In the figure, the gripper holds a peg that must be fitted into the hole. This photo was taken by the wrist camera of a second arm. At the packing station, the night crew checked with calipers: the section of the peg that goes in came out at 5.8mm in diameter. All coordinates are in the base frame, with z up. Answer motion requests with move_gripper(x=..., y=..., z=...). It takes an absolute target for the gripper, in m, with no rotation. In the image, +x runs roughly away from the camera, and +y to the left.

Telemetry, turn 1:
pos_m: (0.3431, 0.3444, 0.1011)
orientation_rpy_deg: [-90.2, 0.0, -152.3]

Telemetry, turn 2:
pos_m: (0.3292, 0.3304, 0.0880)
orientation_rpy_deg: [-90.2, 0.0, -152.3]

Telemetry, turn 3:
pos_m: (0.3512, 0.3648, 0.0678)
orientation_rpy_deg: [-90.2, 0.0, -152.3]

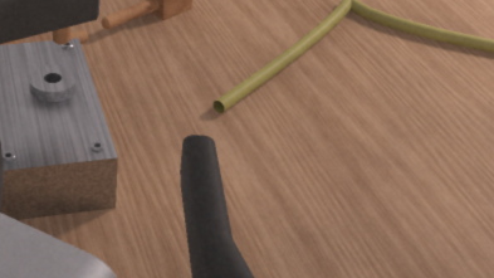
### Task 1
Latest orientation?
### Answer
[-90.2, 0.0, -152.3]
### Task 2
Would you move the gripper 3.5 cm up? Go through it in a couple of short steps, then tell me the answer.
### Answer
Now at (0.3512, 0.3648, 0.0678)
Move by (0.0000, 0.0000, 0.0350)
x: 0.3512 + 0.0000 = 0.3512
y: 0.3648 + 0.0000 = 0.3648
z: 0.0678 + 0.0350 = 0.1028
So: move_gripper(x=0.3512, y=0.3648, z=0.1028)
